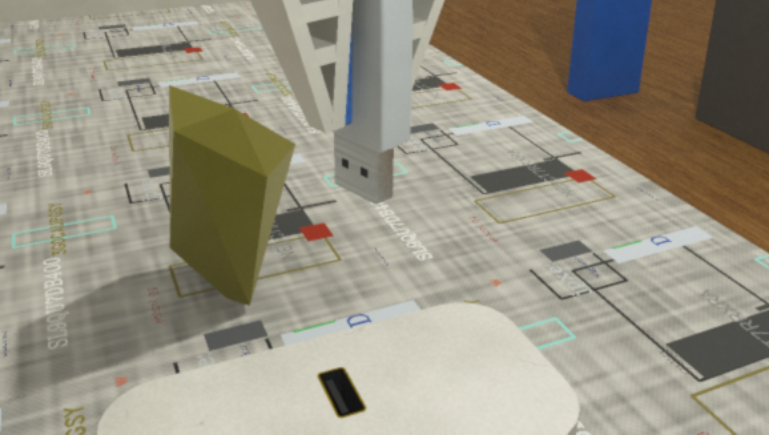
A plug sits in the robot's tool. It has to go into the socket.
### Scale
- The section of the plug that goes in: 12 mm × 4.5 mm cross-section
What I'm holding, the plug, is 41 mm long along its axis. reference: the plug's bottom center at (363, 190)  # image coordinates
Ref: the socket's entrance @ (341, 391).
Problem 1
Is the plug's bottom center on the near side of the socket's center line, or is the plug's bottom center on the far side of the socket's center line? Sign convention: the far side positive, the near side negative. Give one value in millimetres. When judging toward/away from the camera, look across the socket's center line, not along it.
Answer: 11.4
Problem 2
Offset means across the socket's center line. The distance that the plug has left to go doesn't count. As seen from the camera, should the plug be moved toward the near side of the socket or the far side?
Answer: near
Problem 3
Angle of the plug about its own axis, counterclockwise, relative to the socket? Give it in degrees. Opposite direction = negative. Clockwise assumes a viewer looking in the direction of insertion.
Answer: 22
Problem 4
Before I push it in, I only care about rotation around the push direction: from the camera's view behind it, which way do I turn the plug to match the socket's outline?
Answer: Clockwise
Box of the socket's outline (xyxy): [318, 367, 365, 417]
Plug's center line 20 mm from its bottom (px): (363, 93)
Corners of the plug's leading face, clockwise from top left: (334, 184), (351, 176), (393, 197), (376, 205)
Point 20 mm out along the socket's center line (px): (339, 307)
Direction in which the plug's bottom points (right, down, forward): [-0.02, 0.92, 0.38]
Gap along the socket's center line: 38.6 mm
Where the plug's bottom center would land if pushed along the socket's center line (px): (363, 352)
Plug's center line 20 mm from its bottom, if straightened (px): (363, 93)
